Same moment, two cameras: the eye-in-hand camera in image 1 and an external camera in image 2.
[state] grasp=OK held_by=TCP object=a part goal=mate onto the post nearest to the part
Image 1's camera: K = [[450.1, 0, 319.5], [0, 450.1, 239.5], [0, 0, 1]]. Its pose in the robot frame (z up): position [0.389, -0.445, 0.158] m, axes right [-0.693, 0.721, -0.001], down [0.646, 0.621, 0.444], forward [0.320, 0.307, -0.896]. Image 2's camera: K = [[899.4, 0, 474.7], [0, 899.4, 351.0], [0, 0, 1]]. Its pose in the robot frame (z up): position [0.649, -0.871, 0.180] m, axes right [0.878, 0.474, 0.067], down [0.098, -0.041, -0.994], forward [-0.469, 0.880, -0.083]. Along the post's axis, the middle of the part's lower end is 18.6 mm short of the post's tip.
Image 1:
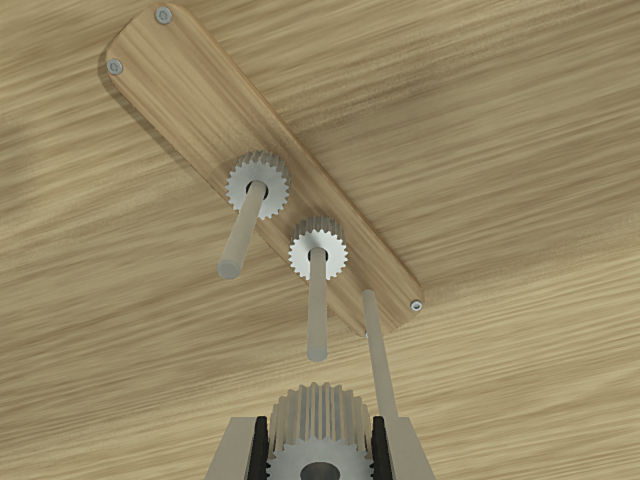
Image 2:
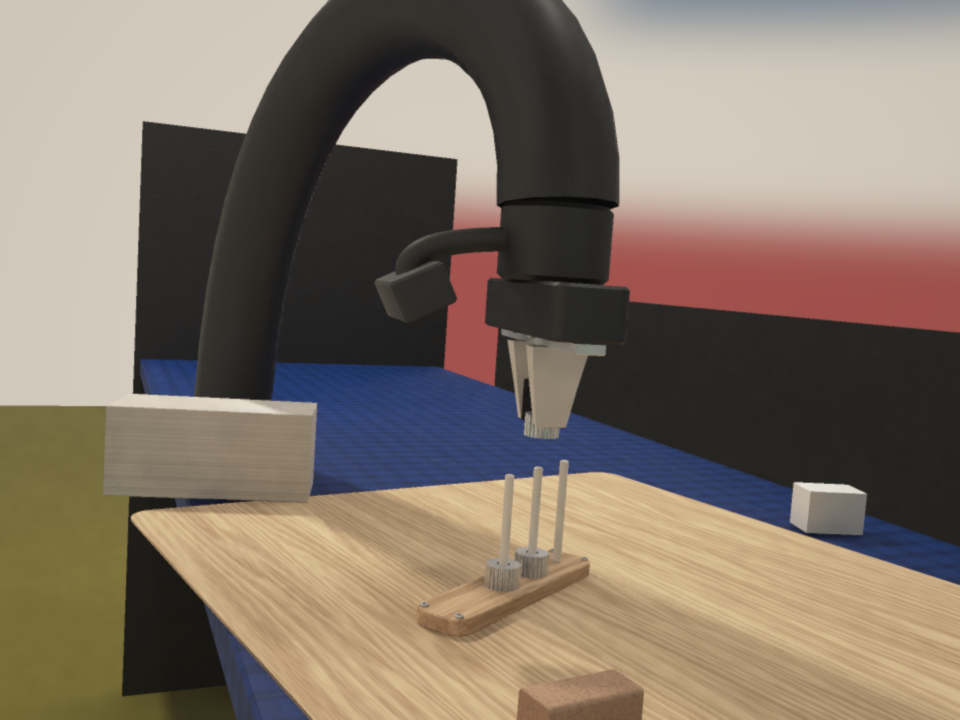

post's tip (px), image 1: [317, 355]
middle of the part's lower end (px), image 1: [320, 419]
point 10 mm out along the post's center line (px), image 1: [316, 386]
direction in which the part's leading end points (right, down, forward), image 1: [0.00, -0.44, 0.90]
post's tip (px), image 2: [538, 467]
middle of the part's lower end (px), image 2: [541, 435]
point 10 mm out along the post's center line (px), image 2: [539, 450]
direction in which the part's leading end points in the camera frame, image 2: [-0.07, 0.99, 0.08]
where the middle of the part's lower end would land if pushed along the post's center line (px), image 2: [539, 467]
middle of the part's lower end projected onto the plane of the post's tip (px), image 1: [320, 357]
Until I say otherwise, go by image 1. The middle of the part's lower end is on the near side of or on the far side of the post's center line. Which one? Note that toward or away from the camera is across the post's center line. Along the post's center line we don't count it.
far side
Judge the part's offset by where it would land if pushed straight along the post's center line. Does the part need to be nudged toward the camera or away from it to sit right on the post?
Toward it
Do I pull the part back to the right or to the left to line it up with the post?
left
